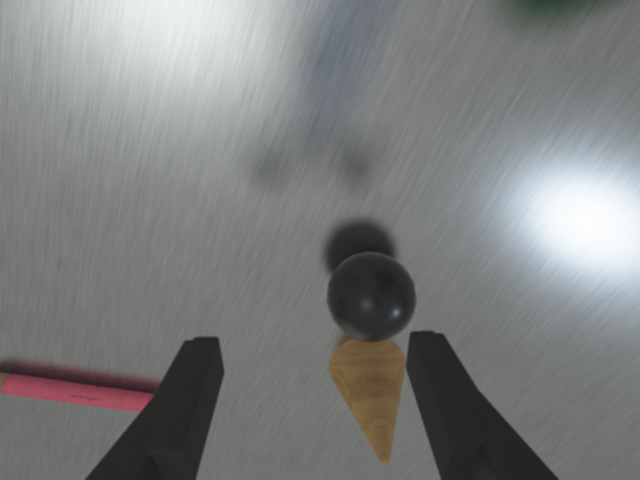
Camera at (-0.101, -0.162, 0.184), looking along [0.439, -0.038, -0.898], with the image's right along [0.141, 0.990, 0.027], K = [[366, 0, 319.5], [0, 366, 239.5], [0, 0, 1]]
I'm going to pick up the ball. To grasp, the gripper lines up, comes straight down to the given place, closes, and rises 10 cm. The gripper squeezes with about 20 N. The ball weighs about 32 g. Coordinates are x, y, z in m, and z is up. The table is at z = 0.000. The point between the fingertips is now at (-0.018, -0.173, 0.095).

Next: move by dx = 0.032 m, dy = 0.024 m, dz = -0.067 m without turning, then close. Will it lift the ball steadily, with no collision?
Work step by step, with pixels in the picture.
Open fingertips: (311, 302) and (424, 299)
Their height above the table: 0.028 m
Way in: clear.
The fingers overlap it by 0.019 m from their tips.
Width at the pads: 0.045 m
Once gripped, the pads press on it about 10° from head-on.
Weight: about 32 g
Center of mass: (370, 296), 0.001 m horizontally from the middle of where it's gripped
The pads can hold that.
Answer: Yes.
